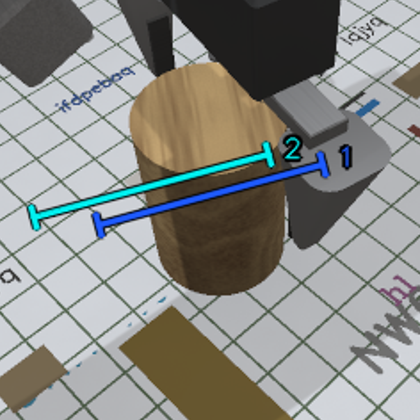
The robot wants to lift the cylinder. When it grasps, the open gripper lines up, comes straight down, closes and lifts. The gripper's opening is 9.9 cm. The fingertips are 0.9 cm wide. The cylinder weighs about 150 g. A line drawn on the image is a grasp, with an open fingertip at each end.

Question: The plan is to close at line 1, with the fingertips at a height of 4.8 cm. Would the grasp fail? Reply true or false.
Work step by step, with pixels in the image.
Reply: Open fingertips: [98, 225] and [322, 164]
Way in: clear.
The fingers overlap it by 3.6 cm from their tips.
Width at the pads: 5.9 cm
Once gripped, the pads press on it about 5° from head-on.
Weight: about 150 g
Center of mass: [215, 185], 0.9 cm horizontally from the middle of where it's gripped
The pads can hold that.
Answer: false
